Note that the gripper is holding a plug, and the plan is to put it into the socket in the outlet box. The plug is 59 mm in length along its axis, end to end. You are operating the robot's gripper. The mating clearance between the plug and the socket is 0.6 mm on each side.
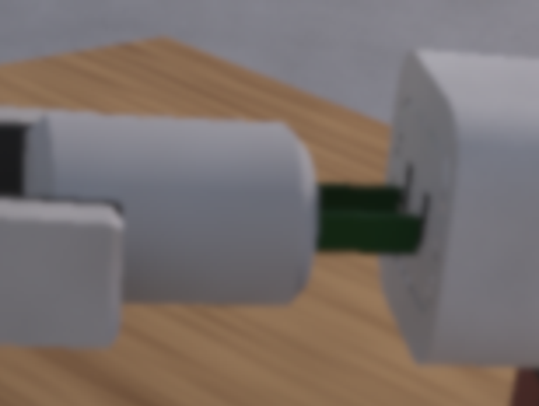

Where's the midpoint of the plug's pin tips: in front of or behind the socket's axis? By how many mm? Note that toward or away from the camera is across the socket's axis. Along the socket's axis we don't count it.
Unclear from this view: probably between 4 mm in front and 6 mm behind. A closer look or another angle would help.
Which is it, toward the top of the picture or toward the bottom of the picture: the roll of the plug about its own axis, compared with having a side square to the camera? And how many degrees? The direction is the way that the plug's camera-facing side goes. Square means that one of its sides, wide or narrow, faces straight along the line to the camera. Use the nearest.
21° down
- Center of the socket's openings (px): (415, 203)
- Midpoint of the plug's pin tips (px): (410, 220)
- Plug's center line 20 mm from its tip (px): (287, 216)
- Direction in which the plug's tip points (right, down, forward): [0.96, -0.04, 0.29]
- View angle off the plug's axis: 74°
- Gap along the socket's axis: 0 mm
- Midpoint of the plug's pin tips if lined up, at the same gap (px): (412, 203)
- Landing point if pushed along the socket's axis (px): (413, 220)
